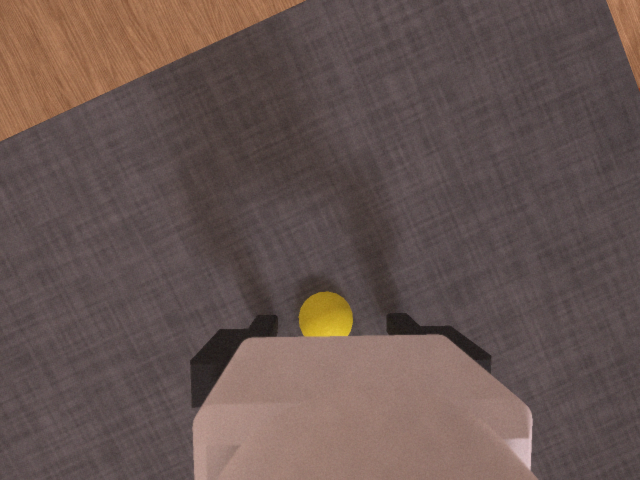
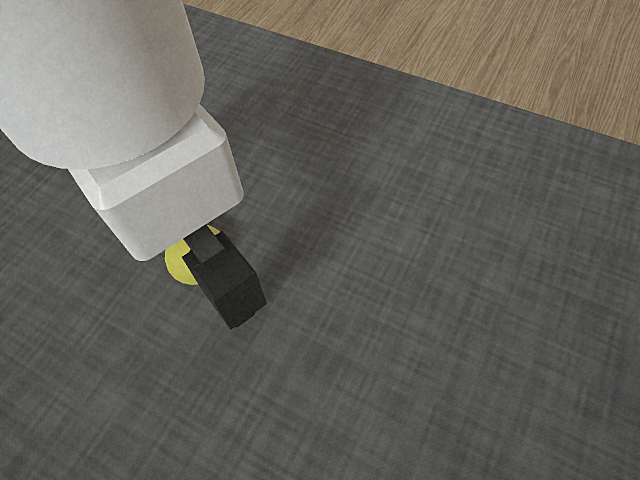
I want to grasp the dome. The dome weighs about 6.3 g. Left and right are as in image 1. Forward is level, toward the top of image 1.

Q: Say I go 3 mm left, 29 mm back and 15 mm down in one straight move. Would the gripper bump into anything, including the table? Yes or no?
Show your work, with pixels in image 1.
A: Path of the gripper's tip: [332, 323] to [326, 356]
Height above the table: 6 mm to -10 mm
After 13 mm, a finger hits the table at [383, 330].
Answer: Yes
